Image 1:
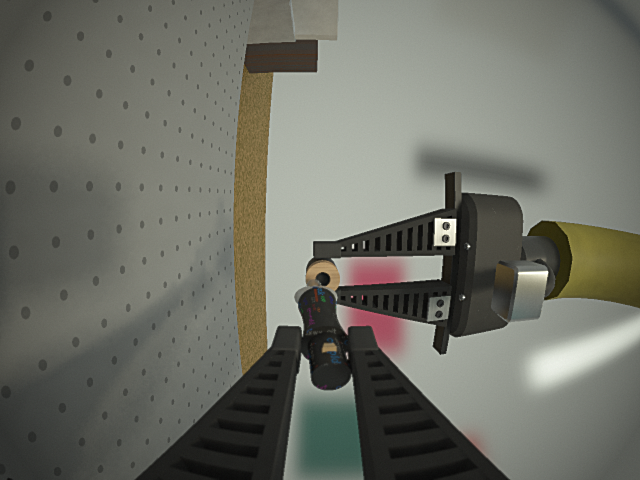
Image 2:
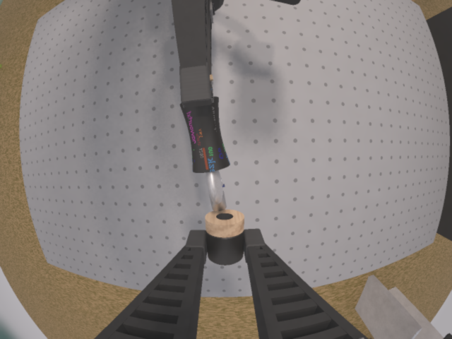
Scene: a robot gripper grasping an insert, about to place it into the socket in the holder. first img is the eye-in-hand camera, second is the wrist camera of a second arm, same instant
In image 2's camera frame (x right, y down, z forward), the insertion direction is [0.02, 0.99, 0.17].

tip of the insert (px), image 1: [313, 285]
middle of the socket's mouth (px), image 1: [322, 279]
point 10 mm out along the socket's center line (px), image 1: [323, 284]
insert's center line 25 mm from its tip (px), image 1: [317, 307]
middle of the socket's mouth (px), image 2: [224, 216]
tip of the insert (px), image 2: [219, 208]
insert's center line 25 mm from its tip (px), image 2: [210, 161]
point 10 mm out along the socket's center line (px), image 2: [224, 197]
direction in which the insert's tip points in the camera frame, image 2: [0.17, 0.96, 0.23]
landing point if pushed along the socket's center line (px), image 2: [219, 212]
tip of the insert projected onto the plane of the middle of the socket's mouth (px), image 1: [313, 284]
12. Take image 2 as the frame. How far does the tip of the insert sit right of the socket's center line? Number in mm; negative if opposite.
-2.5
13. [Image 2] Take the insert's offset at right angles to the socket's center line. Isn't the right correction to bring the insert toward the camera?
Yes
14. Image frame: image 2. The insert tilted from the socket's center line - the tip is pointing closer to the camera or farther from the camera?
farther
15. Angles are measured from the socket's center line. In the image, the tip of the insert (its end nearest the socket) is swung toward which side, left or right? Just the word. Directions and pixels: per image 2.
right
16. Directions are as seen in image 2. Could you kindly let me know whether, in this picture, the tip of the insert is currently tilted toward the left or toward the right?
The tip is tilted toward the right.
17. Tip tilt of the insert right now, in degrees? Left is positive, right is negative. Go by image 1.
+3°
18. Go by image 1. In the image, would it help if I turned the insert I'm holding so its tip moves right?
Yes
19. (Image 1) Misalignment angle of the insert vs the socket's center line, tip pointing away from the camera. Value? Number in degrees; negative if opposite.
-9
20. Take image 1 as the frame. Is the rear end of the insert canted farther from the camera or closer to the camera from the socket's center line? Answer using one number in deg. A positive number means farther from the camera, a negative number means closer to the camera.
9
